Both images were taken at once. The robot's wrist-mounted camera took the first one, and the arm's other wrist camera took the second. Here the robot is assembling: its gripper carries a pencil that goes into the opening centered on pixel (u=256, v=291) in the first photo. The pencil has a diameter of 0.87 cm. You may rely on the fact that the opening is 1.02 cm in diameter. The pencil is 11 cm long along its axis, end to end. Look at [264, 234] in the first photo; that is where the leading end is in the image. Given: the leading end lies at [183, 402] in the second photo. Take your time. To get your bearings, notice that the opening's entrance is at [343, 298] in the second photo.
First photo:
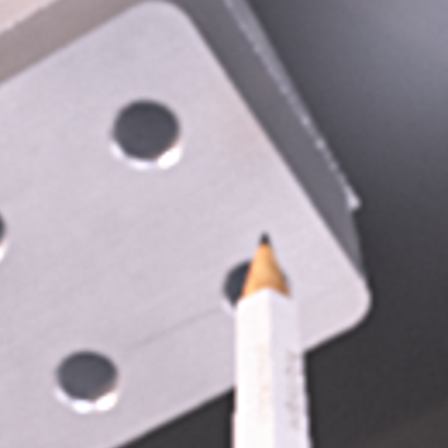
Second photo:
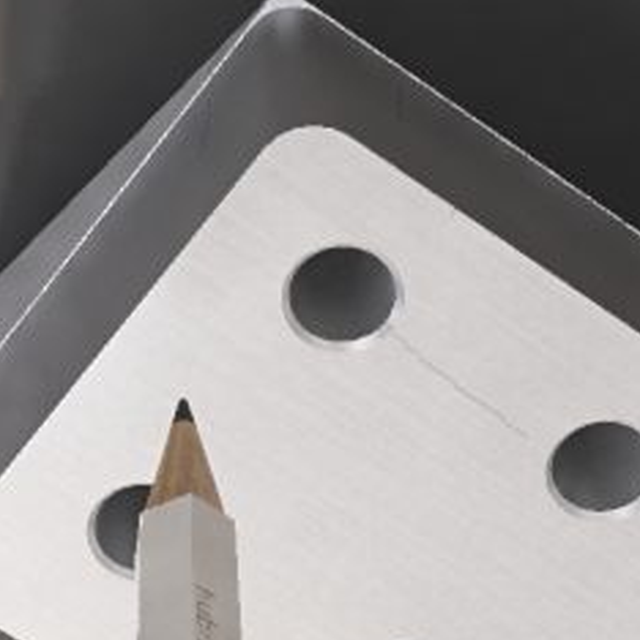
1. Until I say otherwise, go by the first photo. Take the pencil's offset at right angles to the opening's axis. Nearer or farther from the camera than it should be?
nearer

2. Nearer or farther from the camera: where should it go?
farther

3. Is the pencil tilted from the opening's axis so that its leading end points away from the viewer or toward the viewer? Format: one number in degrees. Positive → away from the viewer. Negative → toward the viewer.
0

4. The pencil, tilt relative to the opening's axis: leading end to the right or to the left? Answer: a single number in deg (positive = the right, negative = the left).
1

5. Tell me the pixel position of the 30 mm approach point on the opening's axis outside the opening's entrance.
[261, 419]

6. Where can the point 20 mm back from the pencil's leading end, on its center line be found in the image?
[267, 316]

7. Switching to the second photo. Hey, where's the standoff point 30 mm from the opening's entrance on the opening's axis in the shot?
[374, 479]

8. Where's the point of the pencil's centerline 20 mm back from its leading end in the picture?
[185, 537]

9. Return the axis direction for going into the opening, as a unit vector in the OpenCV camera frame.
[0.01, -0.31, 0.95]

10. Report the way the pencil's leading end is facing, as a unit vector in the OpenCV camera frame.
[0.00, -0.33, 0.95]

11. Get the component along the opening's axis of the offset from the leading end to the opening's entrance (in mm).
9.8

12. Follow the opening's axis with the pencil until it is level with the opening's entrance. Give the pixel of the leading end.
[183, 348]

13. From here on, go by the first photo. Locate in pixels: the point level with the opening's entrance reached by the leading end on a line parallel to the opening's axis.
[262, 201]

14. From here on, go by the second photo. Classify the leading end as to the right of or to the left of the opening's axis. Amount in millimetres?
15.4 mm left

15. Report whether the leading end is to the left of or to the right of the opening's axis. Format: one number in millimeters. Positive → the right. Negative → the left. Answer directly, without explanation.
-15.4
